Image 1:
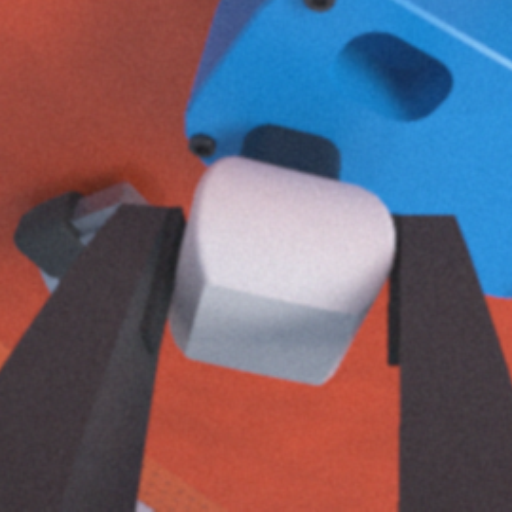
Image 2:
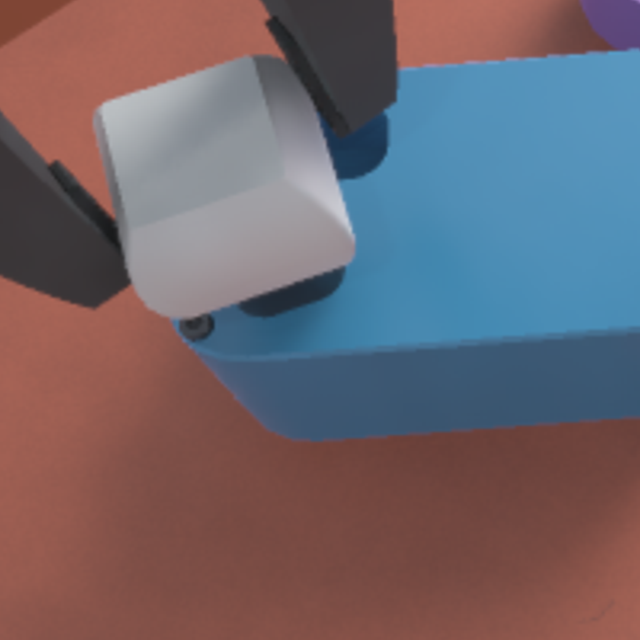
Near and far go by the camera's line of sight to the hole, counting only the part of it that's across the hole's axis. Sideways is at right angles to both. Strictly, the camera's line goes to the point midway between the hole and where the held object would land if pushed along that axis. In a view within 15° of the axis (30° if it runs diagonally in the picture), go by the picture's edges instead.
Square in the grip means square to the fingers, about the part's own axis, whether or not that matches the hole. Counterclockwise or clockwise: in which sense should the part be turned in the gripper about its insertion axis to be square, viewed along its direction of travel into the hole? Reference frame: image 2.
Counterclockwise
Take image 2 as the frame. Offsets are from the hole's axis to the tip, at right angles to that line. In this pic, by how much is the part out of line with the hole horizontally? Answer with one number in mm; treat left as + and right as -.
+14 mm
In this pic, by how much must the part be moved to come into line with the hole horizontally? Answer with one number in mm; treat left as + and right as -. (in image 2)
-14 mm
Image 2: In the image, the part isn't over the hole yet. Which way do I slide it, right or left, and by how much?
Right, 14 mm
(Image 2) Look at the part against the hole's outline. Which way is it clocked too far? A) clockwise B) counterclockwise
B
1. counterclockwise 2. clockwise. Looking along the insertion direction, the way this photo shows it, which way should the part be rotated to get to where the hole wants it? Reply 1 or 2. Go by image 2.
2
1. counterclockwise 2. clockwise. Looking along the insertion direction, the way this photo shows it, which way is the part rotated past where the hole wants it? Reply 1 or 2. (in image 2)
1
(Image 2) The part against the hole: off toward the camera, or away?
toward the camera
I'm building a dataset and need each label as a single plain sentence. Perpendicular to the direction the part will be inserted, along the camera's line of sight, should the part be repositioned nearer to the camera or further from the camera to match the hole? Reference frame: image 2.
It should be repositioned further from the camera.
